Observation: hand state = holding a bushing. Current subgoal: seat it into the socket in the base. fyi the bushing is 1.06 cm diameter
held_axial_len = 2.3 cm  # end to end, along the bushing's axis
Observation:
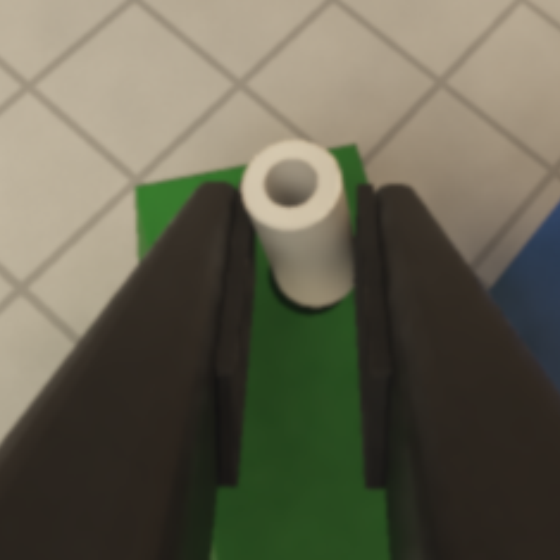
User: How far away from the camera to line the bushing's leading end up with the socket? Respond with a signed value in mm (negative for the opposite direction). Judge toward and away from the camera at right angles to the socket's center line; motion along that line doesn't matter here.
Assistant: 1.8
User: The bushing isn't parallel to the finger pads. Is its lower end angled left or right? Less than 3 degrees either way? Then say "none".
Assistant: right
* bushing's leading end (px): x=317, y=265
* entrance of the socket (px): x=308, y=275
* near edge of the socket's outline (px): x=295, y=312
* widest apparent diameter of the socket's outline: 82 px
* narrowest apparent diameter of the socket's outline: 77 px
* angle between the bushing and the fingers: 55 degrees
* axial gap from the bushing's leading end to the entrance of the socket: 9.0 mm
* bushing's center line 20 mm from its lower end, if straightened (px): x=340, y=200
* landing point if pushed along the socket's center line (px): x=308, y=289
